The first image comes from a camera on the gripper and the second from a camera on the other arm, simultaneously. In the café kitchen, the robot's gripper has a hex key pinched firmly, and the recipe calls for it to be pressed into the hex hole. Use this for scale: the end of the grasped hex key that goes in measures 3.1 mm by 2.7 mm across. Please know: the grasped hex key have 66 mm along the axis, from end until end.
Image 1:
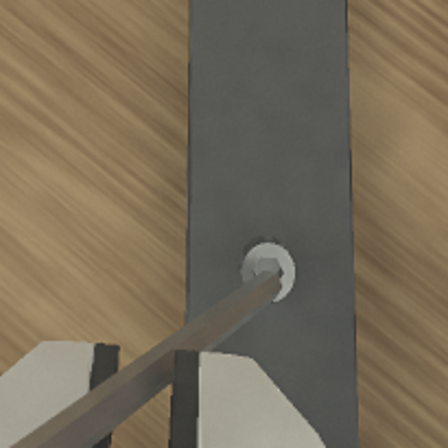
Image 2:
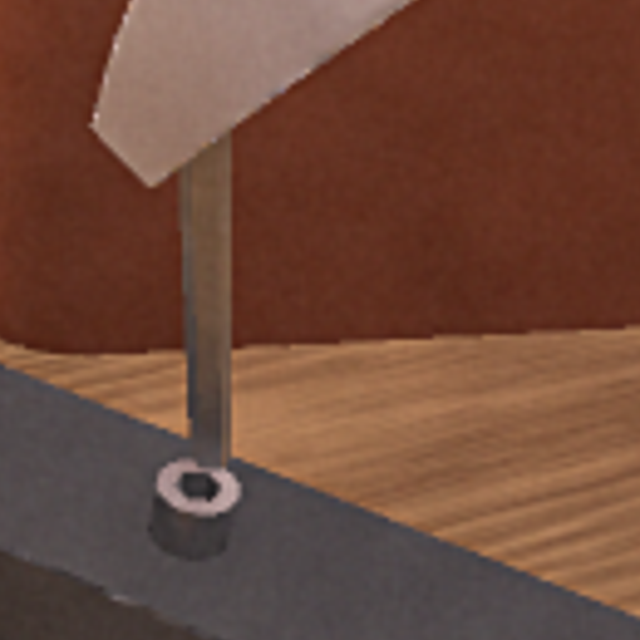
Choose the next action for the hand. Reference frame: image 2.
Swing the hex key's back end 7° to the right and 19° away from the viewer, pivoting on its tip. Turn it 4° anticlockwise, as seen from its back end. Then guide it straight in.
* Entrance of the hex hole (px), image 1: (268, 272)
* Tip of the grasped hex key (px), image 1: (270, 284)
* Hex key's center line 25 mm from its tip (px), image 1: (201, 335)
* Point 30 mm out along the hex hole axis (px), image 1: (294, 344)
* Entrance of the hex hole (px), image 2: (198, 486)
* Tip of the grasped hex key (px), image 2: (210, 455)
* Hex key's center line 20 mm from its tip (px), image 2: (207, 285)
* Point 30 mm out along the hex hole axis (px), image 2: (266, 133)
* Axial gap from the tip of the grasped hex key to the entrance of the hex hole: 3 mm
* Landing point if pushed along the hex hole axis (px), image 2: (204, 489)
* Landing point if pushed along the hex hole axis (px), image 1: (268, 277)
